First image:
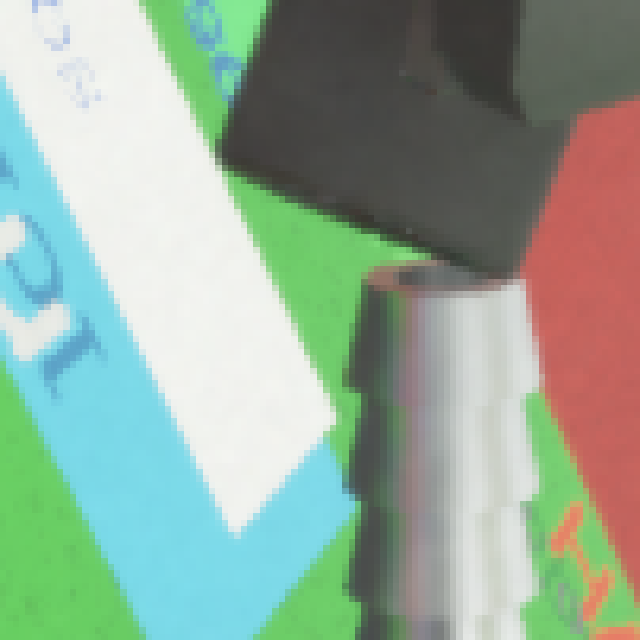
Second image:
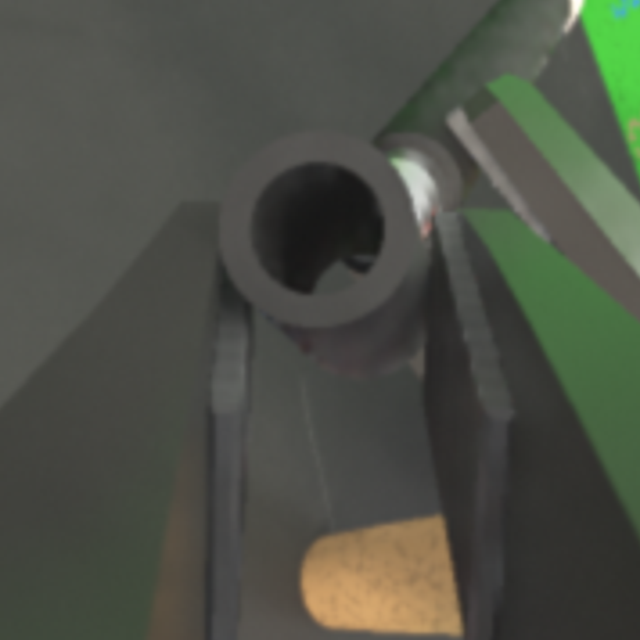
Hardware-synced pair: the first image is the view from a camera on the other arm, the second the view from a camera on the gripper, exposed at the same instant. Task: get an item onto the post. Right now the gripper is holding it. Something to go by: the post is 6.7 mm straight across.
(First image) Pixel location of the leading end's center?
(363, 223)
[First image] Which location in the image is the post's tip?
(442, 276)
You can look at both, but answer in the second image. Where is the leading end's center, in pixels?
(362, 305)
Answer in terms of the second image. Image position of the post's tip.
(368, 239)
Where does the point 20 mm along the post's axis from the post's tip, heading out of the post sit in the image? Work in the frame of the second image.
(301, 330)
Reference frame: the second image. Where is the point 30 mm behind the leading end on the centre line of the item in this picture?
(320, 233)
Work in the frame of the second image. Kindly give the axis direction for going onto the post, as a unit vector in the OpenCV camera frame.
[0.23, -0.31, 0.92]
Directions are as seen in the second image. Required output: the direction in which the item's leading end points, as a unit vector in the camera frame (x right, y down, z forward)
[0.10, 0.12, 0.99]
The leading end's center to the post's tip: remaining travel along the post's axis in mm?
2.4 mm
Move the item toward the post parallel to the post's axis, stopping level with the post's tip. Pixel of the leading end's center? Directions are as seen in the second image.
(369, 294)
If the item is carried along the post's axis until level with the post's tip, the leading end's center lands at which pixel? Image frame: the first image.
(363, 300)
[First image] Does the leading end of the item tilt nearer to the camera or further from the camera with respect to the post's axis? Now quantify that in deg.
Nearer, 16°
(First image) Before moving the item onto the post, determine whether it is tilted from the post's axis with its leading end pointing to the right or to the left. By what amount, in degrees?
Left, 21°
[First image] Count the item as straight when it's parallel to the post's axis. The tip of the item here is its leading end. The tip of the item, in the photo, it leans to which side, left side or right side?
left
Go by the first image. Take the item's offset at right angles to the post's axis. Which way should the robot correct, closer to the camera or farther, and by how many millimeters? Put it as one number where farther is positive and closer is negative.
+3.2 mm
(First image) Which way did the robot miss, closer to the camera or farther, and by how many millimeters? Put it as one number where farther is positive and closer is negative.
-3.2 mm
